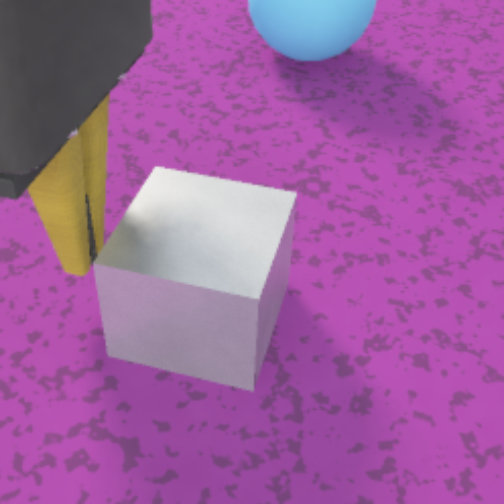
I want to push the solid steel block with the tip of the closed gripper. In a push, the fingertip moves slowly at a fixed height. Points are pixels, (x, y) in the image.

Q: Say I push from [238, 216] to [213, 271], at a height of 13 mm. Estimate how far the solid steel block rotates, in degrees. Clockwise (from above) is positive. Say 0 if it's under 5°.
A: 0
